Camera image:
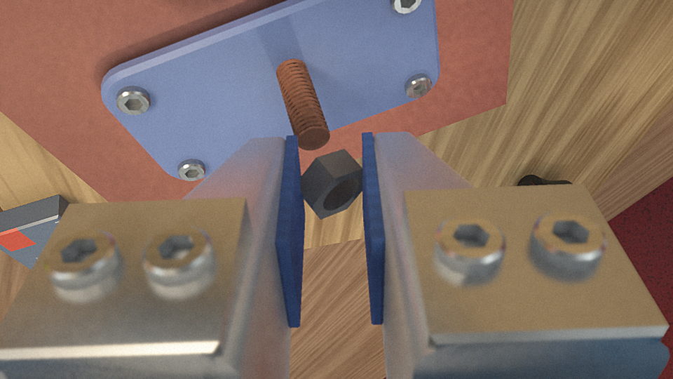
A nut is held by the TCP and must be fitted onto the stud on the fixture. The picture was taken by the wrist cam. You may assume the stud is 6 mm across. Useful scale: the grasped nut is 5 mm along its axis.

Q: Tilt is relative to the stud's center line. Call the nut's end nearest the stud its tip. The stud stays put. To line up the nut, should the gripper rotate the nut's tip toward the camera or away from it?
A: Rotate the tip 4° away from the camera.

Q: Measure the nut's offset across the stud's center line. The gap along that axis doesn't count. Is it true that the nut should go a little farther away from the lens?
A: No

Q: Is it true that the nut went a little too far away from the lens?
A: Yes
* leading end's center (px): (322, 173)
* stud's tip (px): (313, 139)
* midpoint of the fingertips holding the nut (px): (331, 175)
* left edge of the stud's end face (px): (297, 145)
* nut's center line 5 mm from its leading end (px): (340, 194)
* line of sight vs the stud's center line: 50 degrees
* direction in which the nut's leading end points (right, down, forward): [-0.58, -0.68, 0.46]
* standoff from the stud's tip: 6.0 mm
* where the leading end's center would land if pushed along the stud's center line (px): (314, 145)
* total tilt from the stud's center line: 20 degrees
